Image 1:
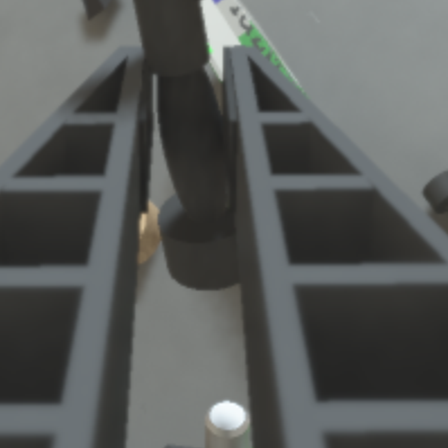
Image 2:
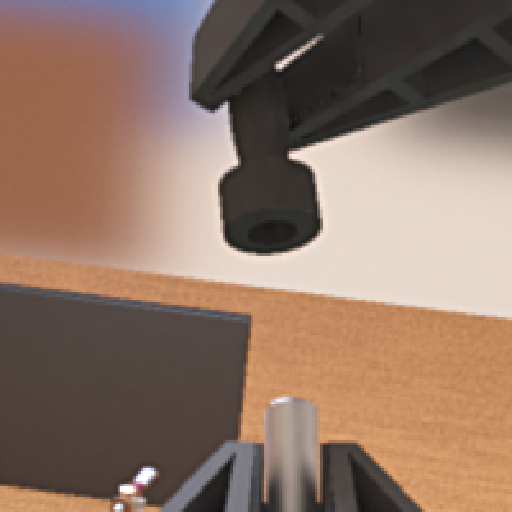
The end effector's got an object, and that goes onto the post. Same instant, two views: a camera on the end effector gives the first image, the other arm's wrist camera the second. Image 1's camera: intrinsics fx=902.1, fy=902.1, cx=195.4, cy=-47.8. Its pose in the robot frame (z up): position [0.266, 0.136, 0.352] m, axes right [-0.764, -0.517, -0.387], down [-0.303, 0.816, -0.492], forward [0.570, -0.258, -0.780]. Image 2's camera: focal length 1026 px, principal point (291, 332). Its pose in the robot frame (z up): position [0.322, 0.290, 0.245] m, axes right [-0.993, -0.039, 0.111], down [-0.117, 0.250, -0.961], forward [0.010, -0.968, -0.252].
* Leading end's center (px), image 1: (216, 258)
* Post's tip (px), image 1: (227, 415)
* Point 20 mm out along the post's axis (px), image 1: (228, 313)
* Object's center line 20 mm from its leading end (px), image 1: (194, 145)
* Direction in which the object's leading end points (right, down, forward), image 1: [0.16, 0.93, 0.32]
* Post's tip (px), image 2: (291, 406)
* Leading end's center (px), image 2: (273, 233)
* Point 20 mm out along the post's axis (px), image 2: (291, 282)
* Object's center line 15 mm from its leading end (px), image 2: (262, 148)
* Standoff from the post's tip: 28.8 mm
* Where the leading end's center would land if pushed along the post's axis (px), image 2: (271, 406)
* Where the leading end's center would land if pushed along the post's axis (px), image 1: (214, 405)
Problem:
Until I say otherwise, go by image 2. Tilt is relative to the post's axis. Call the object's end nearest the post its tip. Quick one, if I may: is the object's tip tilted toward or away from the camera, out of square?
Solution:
Away
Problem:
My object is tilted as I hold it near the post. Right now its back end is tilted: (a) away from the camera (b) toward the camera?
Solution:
b
